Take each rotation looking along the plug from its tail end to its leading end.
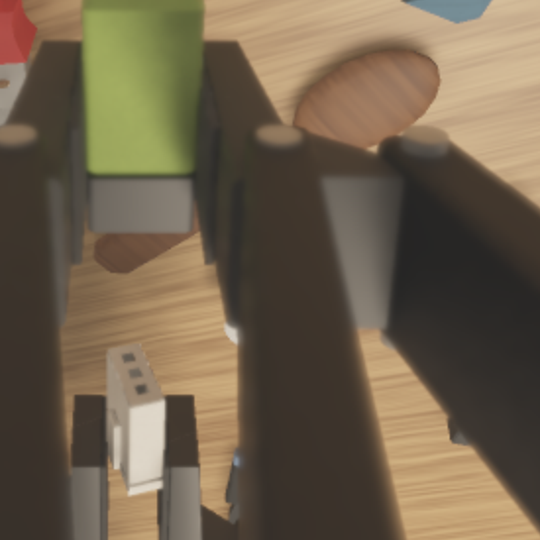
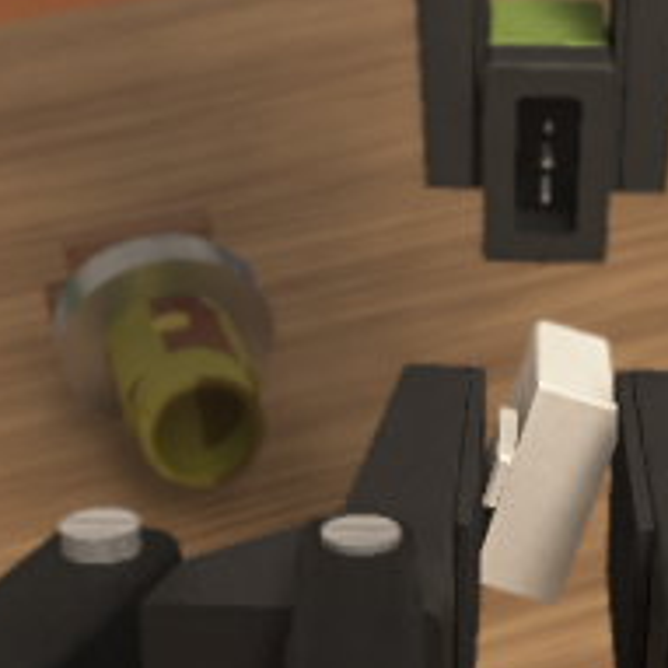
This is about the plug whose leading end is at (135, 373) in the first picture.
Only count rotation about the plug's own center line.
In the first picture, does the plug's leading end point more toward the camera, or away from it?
toward
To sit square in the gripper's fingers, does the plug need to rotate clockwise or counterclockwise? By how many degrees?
counterclockwise, 17°
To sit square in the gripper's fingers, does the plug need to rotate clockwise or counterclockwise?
counterclockwise
